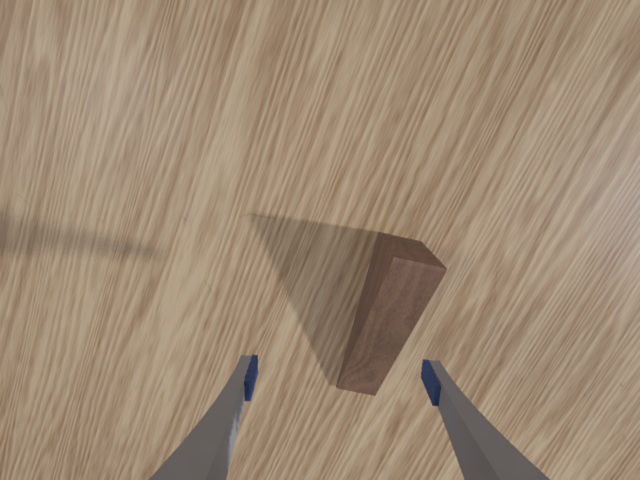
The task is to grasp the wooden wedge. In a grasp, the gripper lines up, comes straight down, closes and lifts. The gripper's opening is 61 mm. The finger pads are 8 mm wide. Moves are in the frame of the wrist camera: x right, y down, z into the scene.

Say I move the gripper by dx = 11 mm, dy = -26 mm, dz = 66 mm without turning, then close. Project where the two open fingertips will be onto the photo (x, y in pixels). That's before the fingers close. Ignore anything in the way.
(297, 276) and (409, 279)

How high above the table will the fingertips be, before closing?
13 mm

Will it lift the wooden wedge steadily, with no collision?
No.
